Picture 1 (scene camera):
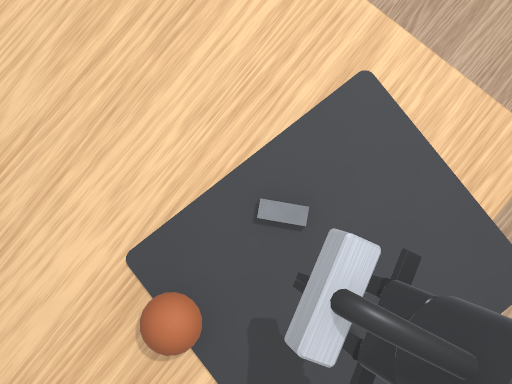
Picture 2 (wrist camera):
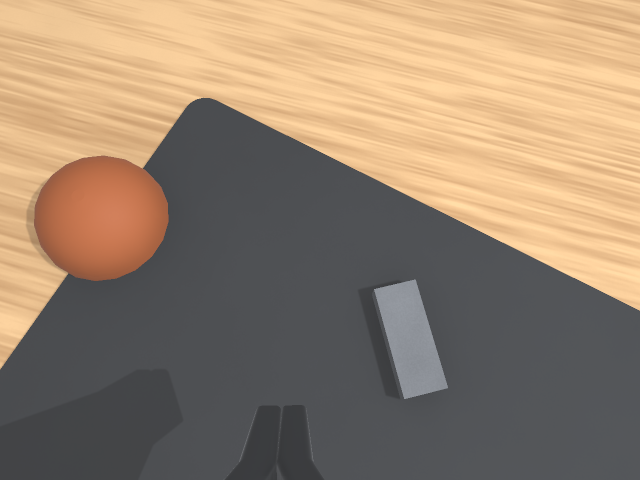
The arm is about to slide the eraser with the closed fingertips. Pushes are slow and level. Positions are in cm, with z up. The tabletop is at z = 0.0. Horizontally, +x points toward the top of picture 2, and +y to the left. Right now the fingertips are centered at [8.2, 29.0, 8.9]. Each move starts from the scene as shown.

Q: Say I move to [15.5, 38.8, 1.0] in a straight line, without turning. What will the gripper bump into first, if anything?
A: The dome

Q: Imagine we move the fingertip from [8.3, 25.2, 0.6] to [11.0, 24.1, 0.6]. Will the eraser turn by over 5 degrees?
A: Yes
